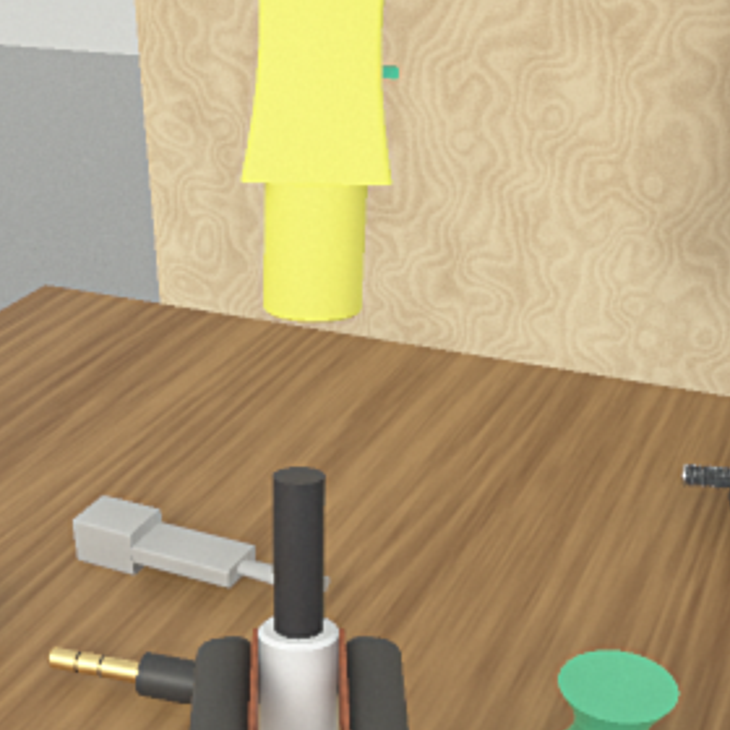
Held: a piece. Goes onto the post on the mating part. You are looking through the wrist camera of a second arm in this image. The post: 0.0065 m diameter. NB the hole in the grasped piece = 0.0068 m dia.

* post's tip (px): (298, 475)
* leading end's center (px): (312, 310)
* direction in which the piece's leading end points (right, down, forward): [-0.02, 0.88, 0.48]
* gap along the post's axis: 19.9 mm
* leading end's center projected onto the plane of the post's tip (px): (311, 474)
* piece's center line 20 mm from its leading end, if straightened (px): (313, 123)

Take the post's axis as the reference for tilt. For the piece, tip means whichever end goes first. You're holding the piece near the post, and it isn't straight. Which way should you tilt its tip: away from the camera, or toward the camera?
toward

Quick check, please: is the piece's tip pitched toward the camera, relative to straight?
No

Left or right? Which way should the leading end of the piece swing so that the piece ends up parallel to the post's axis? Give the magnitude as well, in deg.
1° right

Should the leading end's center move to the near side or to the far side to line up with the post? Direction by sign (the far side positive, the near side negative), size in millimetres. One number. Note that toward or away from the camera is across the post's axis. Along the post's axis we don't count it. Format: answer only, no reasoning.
-0.5
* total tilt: 3°
